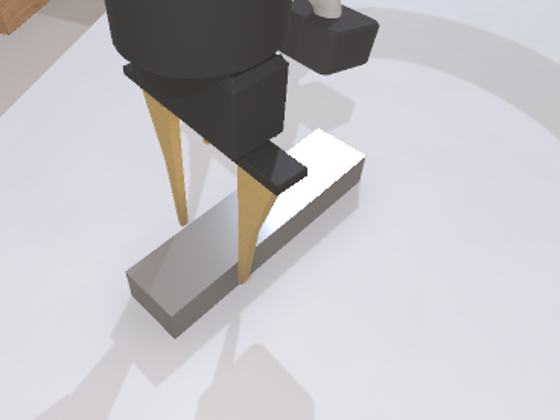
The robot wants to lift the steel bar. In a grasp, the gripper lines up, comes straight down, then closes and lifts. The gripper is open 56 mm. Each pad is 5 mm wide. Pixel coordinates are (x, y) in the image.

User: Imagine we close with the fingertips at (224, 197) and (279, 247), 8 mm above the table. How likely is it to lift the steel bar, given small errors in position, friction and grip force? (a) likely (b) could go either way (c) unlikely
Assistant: b
